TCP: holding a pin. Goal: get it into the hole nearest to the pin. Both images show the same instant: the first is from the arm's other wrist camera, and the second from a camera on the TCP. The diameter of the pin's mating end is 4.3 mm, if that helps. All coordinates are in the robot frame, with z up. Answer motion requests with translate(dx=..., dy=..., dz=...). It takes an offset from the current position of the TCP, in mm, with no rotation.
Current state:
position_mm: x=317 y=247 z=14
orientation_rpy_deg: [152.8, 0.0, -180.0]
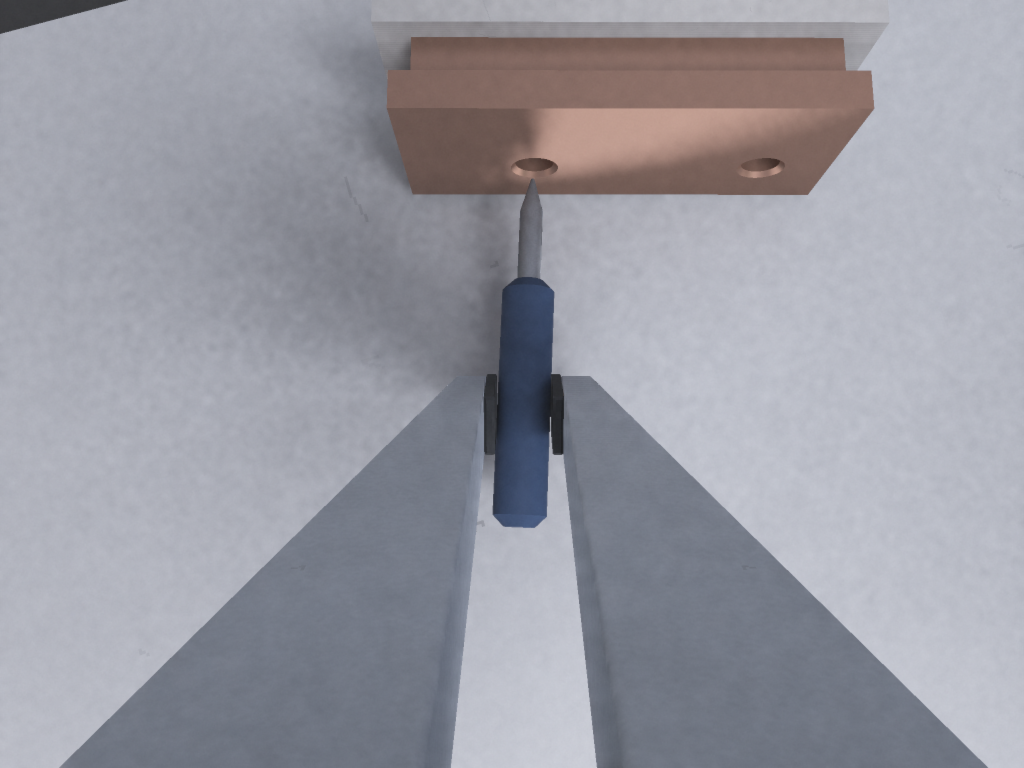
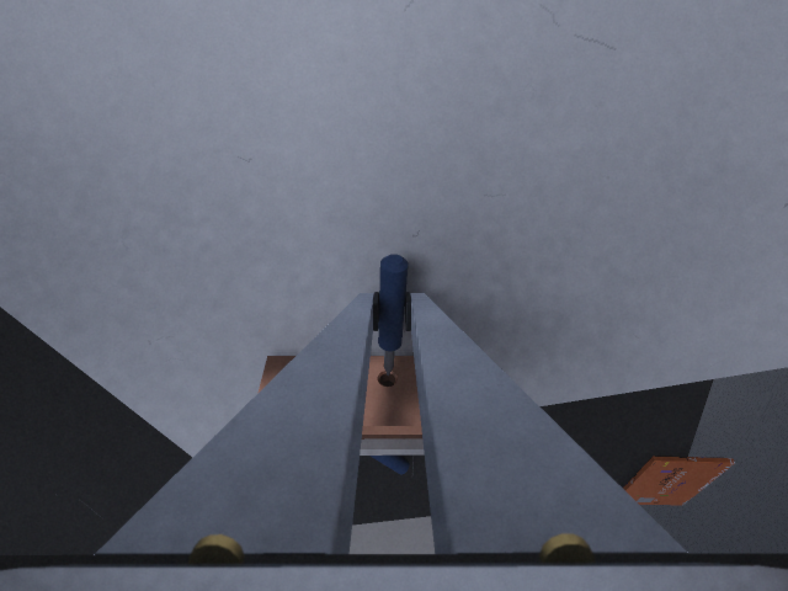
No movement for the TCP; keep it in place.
translate(dx=0, dy=0, dz=0)
